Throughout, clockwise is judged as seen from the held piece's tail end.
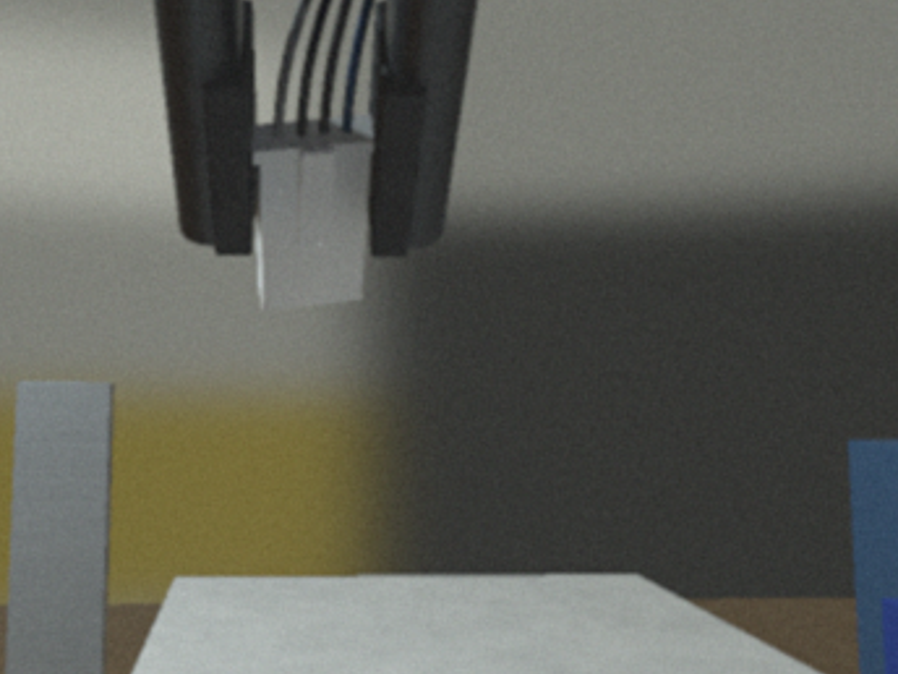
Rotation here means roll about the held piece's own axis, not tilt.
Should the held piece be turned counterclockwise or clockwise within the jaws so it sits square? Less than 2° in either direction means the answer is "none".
clockwise

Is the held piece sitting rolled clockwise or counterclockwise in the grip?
counterclockwise

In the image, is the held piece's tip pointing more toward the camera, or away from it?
away
